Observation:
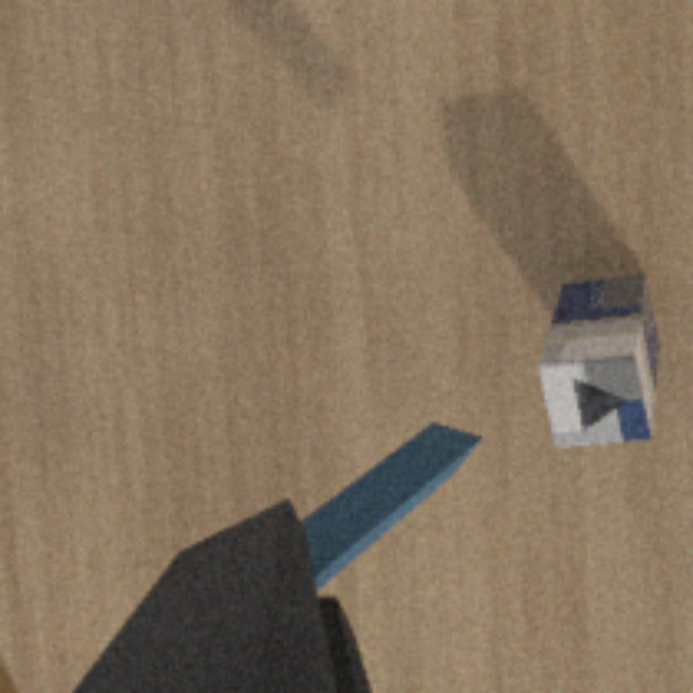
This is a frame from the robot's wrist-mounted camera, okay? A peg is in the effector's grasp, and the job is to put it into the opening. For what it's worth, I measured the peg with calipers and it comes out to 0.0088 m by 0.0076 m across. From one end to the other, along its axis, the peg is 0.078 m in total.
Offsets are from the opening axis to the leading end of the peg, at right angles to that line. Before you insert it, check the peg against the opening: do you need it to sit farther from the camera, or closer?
Closer
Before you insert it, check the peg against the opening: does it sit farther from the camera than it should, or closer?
Farther
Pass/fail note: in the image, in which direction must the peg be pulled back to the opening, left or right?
Right
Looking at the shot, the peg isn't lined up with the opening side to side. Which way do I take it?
Right
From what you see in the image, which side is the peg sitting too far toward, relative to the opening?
The left
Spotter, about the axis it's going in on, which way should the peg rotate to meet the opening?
Clockwise
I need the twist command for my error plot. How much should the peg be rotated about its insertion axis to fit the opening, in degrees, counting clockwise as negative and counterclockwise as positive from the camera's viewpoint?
-14°
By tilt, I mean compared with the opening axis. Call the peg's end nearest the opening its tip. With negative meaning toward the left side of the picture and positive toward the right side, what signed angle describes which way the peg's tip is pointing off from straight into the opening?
+15°
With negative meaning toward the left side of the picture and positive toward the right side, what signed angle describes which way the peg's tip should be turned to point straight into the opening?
-15°
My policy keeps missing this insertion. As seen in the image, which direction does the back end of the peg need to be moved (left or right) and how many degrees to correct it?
Right, 15 degrees
